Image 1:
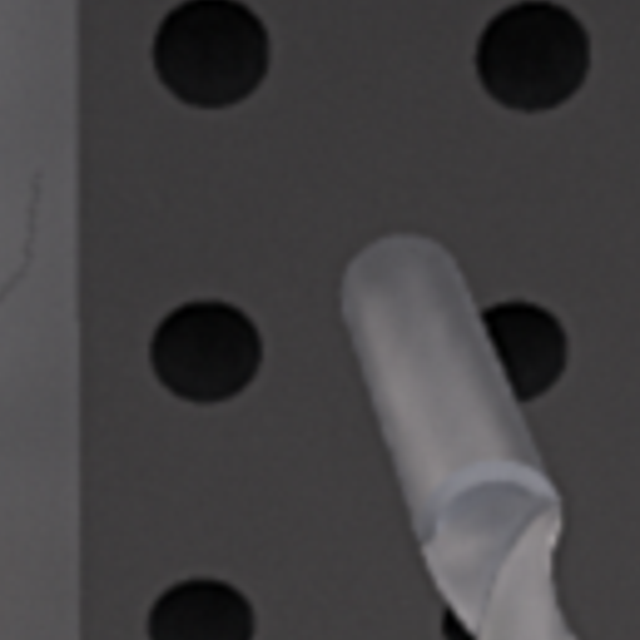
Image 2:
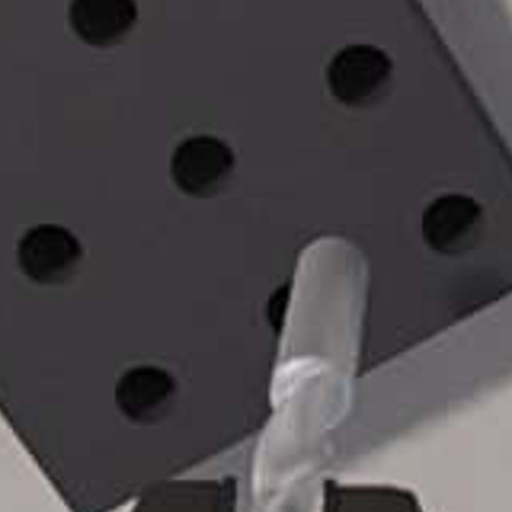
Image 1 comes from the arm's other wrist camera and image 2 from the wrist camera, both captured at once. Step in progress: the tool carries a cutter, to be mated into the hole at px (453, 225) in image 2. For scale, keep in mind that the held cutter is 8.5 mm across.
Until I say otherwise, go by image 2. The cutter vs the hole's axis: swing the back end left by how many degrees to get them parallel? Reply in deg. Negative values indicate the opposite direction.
-4.3
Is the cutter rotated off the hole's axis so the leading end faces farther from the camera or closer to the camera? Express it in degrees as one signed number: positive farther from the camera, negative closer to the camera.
1.3
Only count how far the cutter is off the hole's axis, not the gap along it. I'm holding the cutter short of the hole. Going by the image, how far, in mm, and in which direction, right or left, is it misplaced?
16 mm, left
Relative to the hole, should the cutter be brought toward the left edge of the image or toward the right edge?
It should be brought toward the right edge.
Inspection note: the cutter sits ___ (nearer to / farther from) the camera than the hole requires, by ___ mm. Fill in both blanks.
Nearer to, 5 mm
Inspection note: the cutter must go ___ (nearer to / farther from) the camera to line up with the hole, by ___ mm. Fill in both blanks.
Farther from, 5 mm
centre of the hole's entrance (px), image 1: (211,52)
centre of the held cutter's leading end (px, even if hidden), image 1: (399,286)
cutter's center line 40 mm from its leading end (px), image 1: (510,578)
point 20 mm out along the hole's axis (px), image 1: (223,137)
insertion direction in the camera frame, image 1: [-0.09, -0.40, 0.91]
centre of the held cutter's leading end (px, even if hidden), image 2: (333,267)
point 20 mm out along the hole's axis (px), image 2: (466,287)
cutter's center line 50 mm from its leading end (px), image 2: (297,474)
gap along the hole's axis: 20 mm
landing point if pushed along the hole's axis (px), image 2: (331,205)
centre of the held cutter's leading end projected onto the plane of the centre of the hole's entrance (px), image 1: (372,189)
